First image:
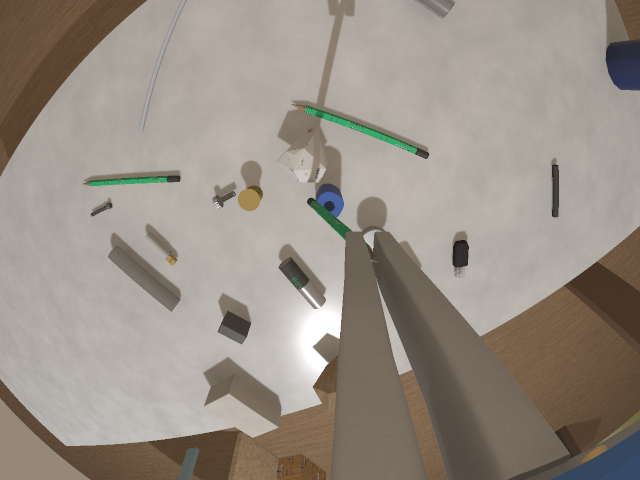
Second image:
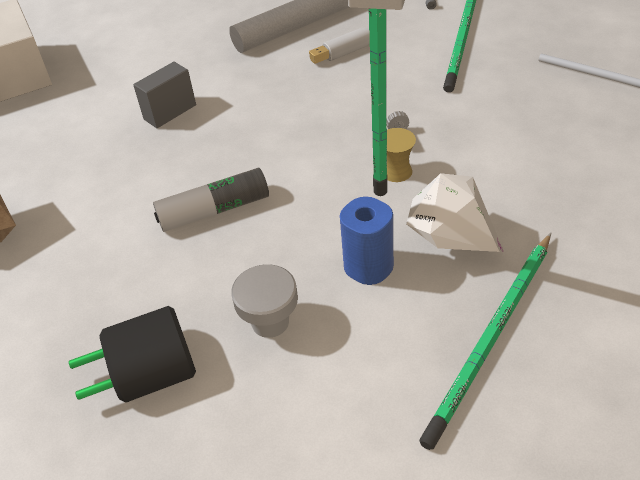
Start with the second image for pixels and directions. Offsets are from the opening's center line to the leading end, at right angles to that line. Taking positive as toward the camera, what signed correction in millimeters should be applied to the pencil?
+15 mm
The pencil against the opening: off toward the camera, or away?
away
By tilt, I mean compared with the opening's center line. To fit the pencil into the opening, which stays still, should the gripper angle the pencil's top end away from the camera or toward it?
Angle the top end 14 degrees away from the camera.
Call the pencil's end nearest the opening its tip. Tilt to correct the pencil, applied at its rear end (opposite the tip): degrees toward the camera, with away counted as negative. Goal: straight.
-14°
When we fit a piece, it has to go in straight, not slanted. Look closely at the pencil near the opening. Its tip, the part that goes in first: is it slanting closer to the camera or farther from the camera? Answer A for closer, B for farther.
B
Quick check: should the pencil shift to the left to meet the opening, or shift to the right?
It should shift to the left.
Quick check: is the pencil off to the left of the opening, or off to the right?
It's off to the right.
